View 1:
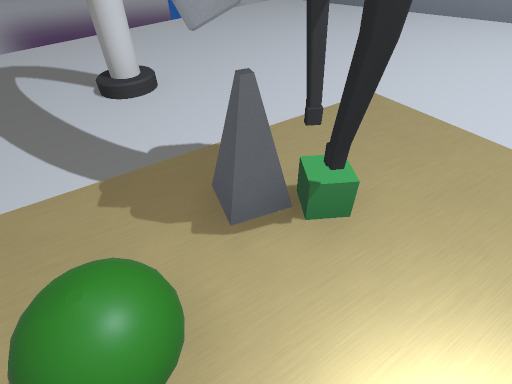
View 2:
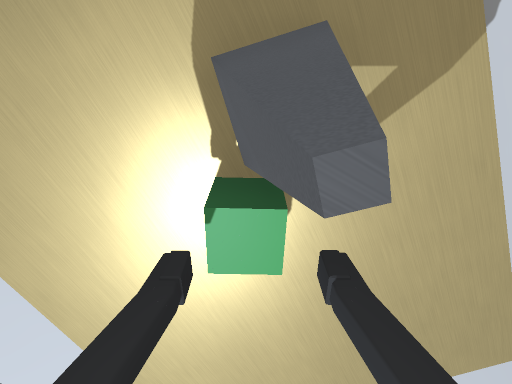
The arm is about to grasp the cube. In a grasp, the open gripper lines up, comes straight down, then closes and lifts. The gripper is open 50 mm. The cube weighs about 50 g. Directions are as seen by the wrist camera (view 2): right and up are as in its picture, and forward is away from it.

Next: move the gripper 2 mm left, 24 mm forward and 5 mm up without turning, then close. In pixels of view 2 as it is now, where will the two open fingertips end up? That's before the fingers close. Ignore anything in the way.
[198, 240] and [301, 240]

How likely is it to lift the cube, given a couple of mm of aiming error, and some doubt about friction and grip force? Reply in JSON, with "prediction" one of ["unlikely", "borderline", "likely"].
{"prediction": "borderline"}

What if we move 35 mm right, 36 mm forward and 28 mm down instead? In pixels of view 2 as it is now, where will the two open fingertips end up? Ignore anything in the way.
[273, 298] and [367, 298]

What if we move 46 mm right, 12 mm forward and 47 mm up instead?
[302, 149] and [415, 149]

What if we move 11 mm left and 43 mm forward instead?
[191, 242] and [281, 242]

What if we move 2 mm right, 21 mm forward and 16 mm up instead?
[207, 218] and [312, 218]

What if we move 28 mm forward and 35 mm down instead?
[205, 316] and [304, 316]

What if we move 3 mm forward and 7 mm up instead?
[193, 244] and [316, 244]

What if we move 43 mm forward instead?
[210, 242] and [300, 242]

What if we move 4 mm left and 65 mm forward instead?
[210, 236] and [288, 236]
